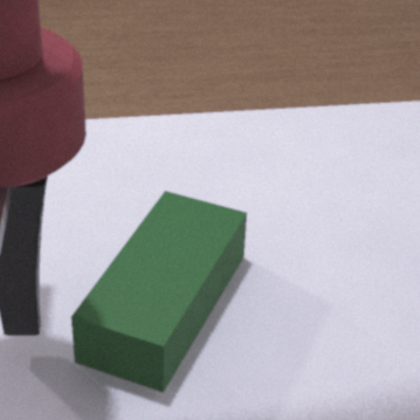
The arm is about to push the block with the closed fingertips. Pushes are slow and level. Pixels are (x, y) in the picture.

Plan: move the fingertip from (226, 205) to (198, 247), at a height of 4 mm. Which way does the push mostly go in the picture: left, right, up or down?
down

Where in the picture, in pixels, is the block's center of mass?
(164, 284)

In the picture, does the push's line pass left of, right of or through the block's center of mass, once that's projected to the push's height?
Through it

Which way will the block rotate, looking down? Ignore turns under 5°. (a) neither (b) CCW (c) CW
a
